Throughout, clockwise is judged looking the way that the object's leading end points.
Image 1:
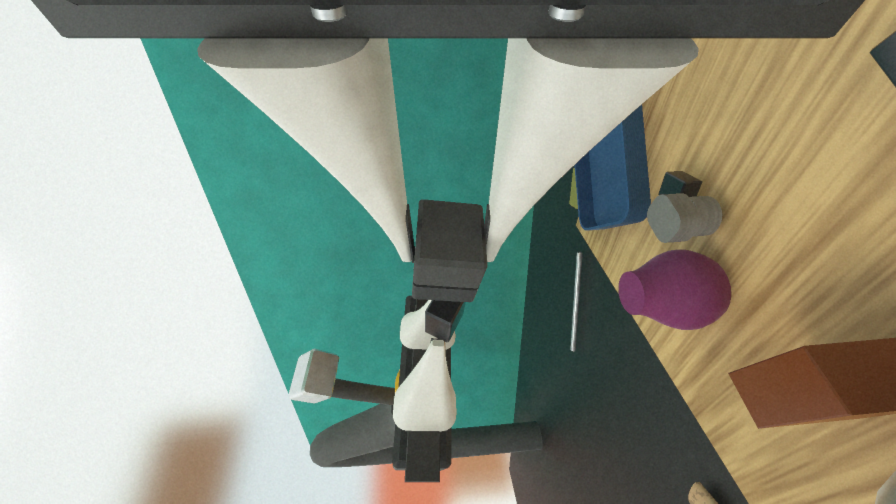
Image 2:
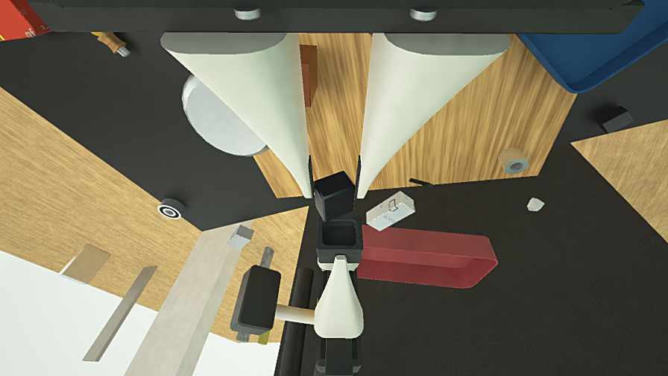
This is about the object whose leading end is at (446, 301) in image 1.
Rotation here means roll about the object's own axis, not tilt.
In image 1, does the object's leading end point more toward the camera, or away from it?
Toward

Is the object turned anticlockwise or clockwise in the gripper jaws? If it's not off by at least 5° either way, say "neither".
Anticlockwise

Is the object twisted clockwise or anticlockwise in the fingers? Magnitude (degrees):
Anticlockwise, 26°
